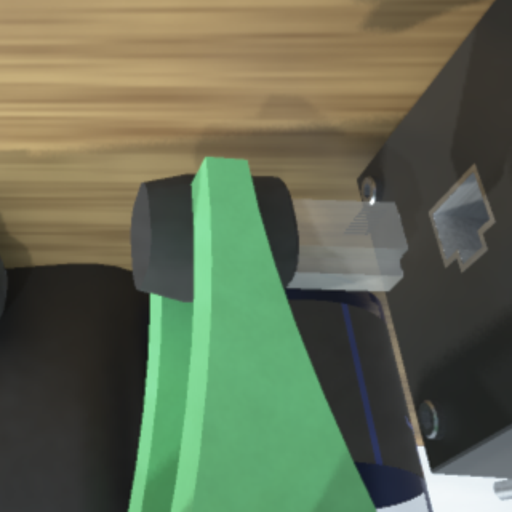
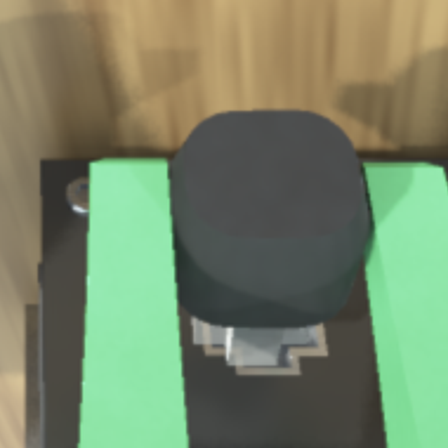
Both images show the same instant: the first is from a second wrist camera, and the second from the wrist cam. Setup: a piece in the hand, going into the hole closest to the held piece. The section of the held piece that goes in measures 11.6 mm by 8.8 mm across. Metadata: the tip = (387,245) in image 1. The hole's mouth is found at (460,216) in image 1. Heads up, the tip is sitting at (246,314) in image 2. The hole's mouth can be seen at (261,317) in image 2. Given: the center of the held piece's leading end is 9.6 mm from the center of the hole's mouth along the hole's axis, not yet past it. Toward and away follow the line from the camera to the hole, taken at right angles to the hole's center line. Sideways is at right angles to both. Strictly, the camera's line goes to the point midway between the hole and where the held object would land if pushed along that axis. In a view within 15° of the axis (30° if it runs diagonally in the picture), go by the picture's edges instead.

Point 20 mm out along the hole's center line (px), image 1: (315,205)
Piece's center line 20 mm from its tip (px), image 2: (260,236)
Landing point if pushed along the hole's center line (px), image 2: (236,347)
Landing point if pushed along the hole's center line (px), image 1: (456,250)

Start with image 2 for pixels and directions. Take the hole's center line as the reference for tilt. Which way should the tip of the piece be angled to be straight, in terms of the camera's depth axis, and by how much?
Toward the camera, 2°

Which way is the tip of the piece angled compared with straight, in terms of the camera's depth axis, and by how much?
Away from the camera, 2°

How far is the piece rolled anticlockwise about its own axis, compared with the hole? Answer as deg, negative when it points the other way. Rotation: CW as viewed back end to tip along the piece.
-1

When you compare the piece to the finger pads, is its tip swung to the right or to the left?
Right

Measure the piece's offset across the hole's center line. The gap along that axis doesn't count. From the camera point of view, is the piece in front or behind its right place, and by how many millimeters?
In front, 4 mm

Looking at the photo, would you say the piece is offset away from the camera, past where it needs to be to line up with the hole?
No

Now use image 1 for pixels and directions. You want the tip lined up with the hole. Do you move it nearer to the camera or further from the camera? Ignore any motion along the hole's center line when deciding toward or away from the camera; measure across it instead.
Nearer

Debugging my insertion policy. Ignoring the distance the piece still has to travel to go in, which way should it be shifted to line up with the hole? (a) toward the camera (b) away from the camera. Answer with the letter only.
a
